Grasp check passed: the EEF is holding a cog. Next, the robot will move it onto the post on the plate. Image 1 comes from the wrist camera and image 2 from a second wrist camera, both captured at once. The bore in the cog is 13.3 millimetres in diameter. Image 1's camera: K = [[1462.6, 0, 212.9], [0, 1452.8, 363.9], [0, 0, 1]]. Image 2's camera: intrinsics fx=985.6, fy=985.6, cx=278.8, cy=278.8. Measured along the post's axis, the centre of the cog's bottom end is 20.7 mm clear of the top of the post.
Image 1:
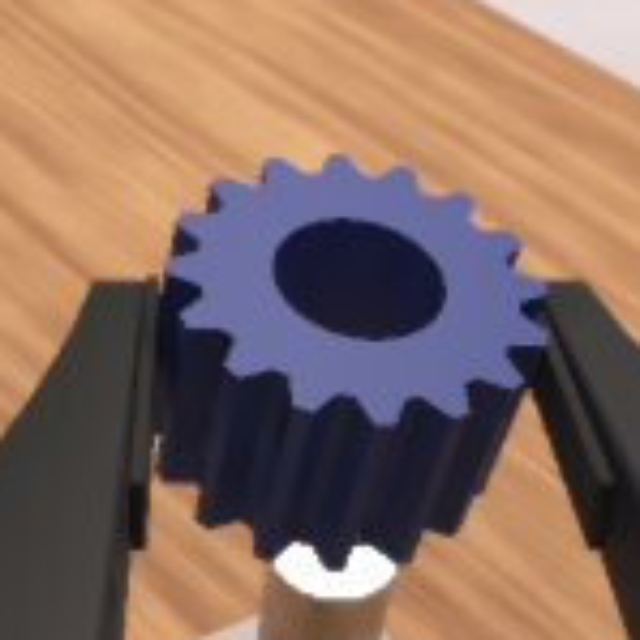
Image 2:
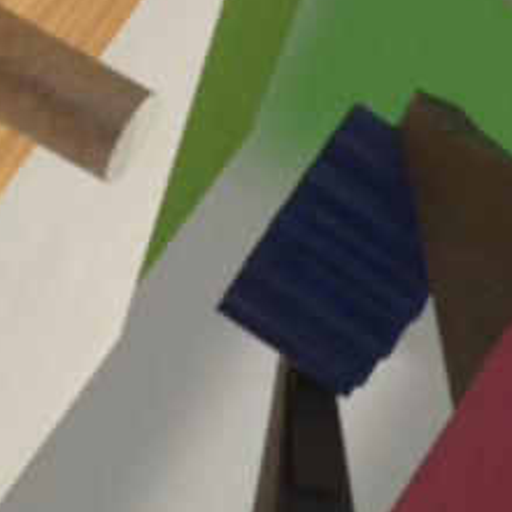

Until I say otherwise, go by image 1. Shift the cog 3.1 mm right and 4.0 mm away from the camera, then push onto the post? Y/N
No. Swing the cog's tail end 5 deg left, pivoting on its leading end. Then make that move, and slide it straight on.
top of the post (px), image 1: [334, 543]
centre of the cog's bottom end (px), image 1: [316, 430]
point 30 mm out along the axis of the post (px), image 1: [370, 326]
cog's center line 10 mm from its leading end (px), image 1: [339, 350]
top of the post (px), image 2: [133, 139]
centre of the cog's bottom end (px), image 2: [285, 207]
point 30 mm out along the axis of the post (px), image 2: [346, 261]
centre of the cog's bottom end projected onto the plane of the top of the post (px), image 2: [133, 120]
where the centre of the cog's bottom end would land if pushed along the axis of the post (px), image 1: [296, 571]

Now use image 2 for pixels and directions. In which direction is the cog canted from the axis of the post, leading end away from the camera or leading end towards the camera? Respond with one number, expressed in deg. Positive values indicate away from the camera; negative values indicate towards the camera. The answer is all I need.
-2
